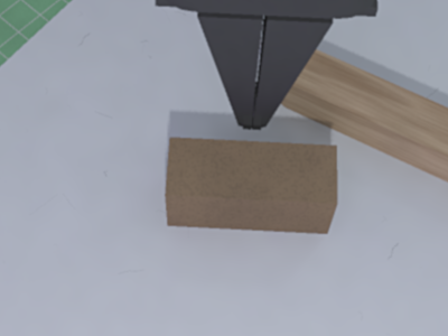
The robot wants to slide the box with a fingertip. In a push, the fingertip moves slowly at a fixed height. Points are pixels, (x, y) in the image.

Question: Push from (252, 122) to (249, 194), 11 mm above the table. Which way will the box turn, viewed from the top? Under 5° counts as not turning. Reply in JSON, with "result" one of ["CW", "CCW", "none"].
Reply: {"result": "none"}
